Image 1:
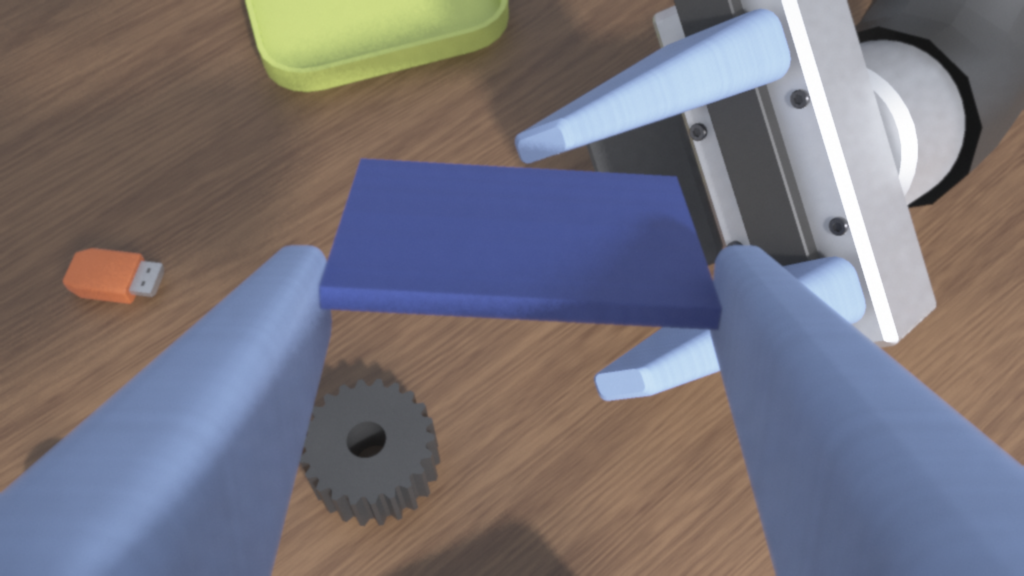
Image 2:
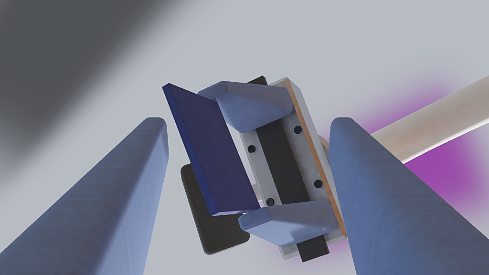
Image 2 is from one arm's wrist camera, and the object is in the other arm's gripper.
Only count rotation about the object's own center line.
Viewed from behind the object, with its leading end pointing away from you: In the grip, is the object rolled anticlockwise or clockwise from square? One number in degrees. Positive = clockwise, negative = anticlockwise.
+3.6
